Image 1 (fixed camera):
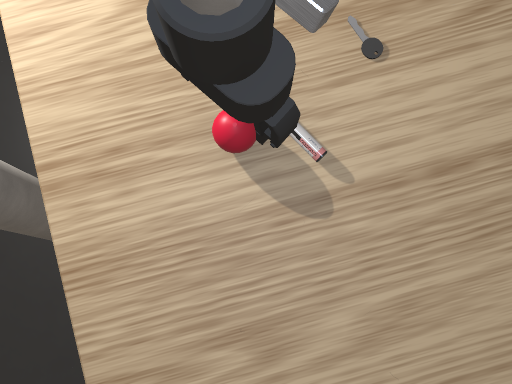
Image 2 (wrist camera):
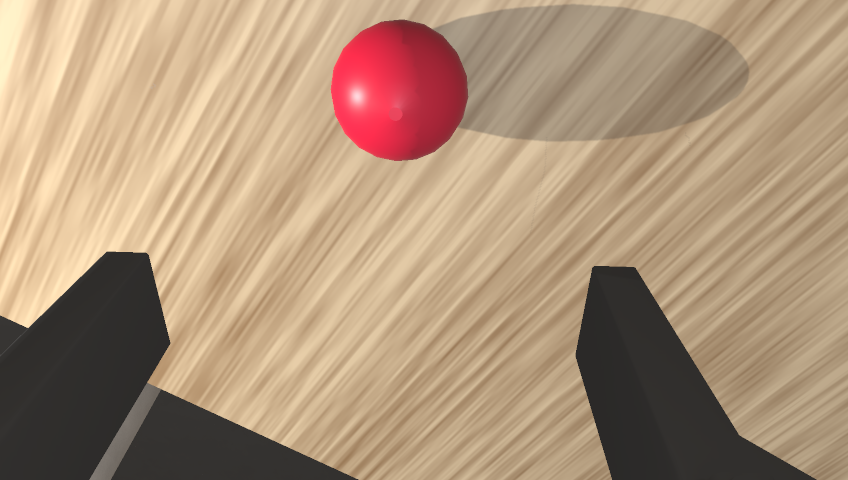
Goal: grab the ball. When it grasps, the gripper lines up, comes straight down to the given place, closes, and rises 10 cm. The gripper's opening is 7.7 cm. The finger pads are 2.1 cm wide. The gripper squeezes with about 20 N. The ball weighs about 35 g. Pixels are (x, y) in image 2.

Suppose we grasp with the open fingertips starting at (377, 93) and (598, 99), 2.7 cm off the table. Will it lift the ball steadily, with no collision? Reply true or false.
false
